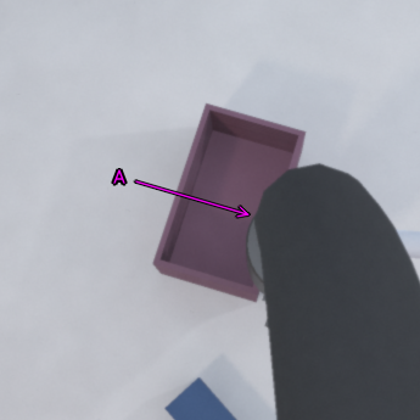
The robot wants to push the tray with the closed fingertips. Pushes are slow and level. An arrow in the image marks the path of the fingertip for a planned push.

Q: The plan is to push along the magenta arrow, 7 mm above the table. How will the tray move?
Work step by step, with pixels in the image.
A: The push goes from (135, 181) to (247, 214).
In the image, it goes mostly right.
The center of mass is at (231, 206).
The push's line passes through the center of mass.
Pushing right, through the center of mass, slides it with almost no turn.
Answer: It slides along with almost no turn.
